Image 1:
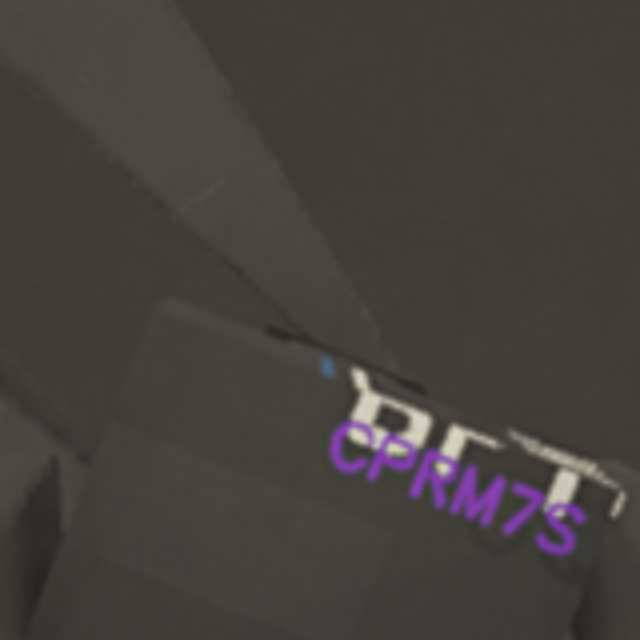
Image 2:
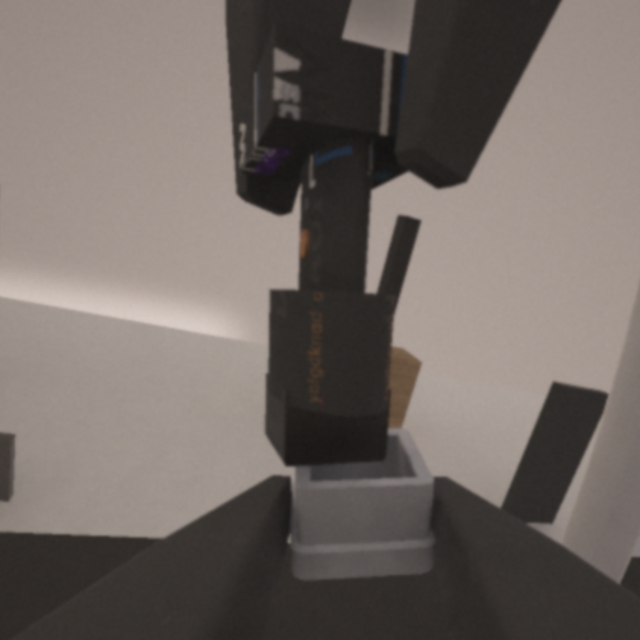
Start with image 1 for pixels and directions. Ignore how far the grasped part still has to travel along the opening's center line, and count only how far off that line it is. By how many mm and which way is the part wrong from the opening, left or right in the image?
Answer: 4.0 mm right
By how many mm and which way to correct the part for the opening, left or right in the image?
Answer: 4.0 mm left
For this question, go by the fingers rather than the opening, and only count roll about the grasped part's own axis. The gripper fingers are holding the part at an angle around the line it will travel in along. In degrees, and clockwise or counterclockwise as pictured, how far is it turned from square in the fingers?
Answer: 21 degrees, clockwise
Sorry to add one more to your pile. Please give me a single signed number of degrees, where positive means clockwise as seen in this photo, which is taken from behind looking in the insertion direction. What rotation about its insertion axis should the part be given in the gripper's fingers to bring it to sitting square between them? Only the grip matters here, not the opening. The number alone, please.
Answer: -21
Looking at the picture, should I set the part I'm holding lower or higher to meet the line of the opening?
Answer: lower
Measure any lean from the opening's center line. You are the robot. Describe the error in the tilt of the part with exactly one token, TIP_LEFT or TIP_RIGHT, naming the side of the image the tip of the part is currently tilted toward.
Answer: TIP_LEFT
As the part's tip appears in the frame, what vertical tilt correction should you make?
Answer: Tip tilted down
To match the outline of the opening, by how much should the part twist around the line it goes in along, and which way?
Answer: Clockwise, 13°.
